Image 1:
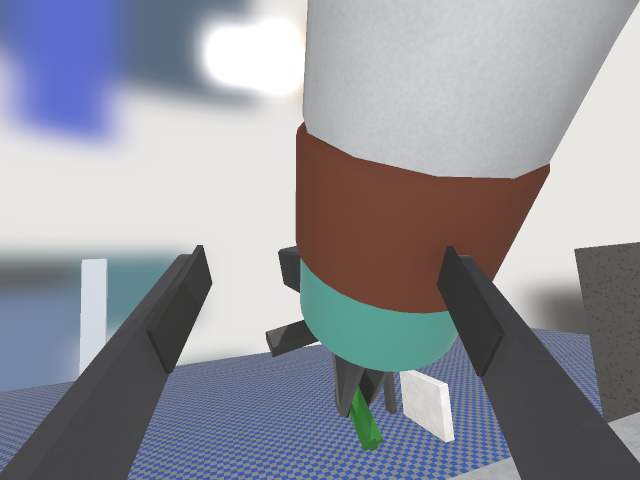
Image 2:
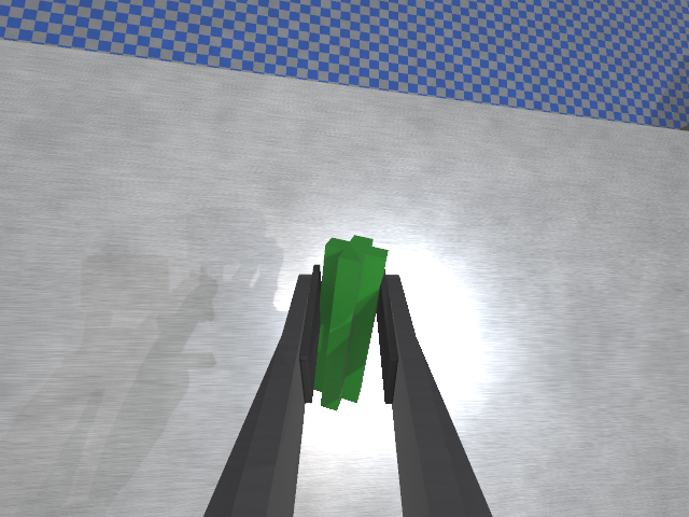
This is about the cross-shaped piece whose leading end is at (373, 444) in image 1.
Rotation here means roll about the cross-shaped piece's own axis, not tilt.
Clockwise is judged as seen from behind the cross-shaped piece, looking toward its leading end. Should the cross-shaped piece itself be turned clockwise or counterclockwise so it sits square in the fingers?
Counterclockwise
